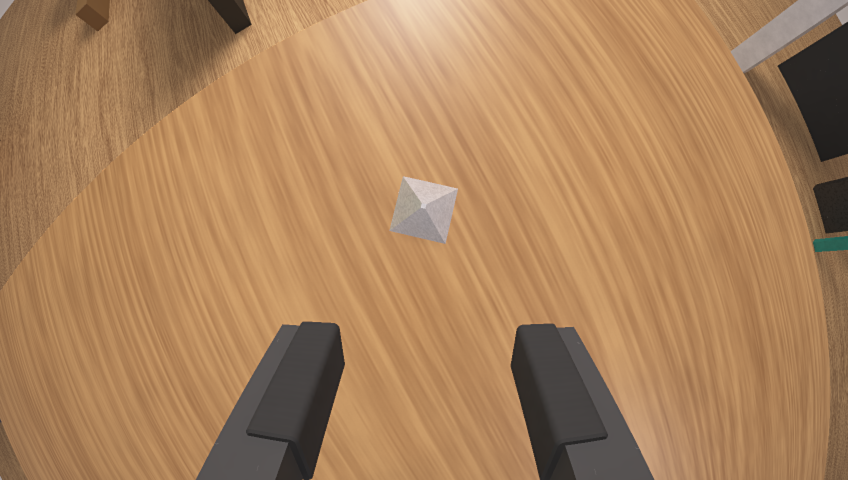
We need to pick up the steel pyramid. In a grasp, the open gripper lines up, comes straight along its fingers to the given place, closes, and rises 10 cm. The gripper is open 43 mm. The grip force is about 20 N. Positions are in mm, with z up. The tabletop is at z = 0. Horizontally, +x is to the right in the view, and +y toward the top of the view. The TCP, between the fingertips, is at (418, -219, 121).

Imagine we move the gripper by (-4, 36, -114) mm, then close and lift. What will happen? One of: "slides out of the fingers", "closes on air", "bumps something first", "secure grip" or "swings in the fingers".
closes on air

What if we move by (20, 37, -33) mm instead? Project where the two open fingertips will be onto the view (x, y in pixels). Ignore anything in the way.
(423, 215) and (545, 217)

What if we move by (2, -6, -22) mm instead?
(367, 348) and (504, 349)

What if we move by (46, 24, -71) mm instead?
(482, 256) and (572, 256)

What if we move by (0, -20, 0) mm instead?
(346, 417) and (509, 418)

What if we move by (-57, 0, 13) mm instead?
(139, 334) and (270, 354)

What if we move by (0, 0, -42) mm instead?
(369, 320) and (486, 321)

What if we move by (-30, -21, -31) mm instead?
(283, 378) and (401, 386)
